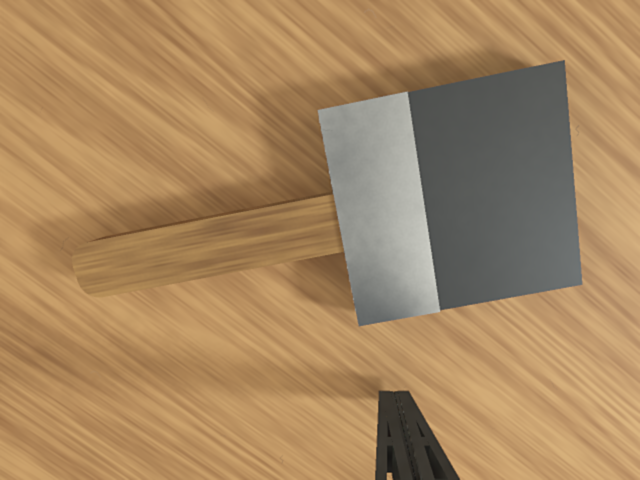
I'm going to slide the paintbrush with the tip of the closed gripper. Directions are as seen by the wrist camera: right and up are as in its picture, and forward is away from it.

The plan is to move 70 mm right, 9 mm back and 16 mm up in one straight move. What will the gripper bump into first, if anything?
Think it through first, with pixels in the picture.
Path of the gripper's tip: (393, 400) to (611, 363)
Height above the table: 5 mm to 11 mm
Nothing is in the way.
Answer: Nothing

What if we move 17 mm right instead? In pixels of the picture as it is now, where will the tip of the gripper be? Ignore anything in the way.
(442, 400)

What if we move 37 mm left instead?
(286, 400)
